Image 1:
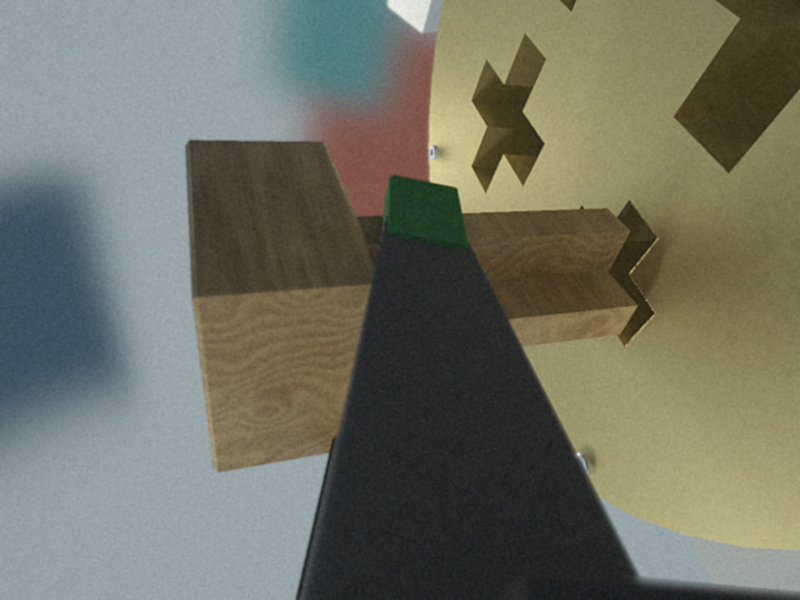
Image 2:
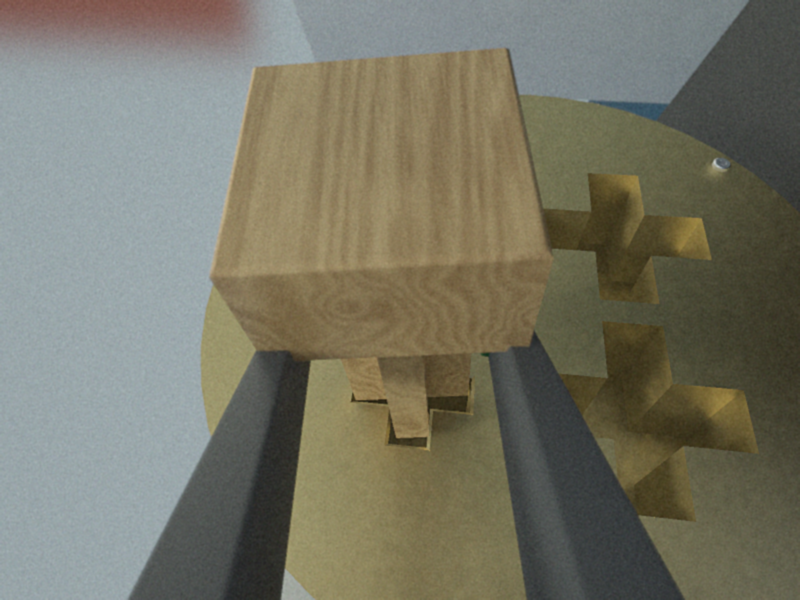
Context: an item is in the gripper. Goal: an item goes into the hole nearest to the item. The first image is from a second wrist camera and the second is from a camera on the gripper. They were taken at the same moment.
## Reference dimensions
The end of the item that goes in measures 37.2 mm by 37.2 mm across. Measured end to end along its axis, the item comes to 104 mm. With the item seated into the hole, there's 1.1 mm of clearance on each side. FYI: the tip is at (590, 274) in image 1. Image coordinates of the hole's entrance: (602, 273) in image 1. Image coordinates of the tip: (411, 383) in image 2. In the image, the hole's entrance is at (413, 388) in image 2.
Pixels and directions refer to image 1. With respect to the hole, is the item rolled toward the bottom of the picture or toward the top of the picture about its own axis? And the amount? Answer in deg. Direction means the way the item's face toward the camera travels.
Up, 8°
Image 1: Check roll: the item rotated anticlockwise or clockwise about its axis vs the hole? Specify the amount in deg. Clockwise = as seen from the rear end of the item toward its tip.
Anticlockwise, 8°
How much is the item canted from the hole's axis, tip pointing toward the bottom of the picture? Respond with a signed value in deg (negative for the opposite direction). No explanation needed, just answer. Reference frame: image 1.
-2
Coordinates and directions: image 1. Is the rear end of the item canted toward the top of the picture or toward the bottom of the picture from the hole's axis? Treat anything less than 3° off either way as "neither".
neither
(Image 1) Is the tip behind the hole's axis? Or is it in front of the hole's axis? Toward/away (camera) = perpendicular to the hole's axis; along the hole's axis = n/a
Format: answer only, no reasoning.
Behind
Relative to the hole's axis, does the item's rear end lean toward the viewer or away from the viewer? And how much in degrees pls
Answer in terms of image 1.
Away, 1°
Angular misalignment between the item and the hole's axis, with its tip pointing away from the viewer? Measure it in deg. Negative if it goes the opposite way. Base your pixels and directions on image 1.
-1
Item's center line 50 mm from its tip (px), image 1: (426, 287)
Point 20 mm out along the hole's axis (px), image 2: (412, 362)
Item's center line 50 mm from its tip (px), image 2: (400, 305)
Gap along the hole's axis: 3.5 mm
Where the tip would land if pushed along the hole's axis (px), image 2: (411, 387)
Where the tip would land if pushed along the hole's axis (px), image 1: (600, 273)
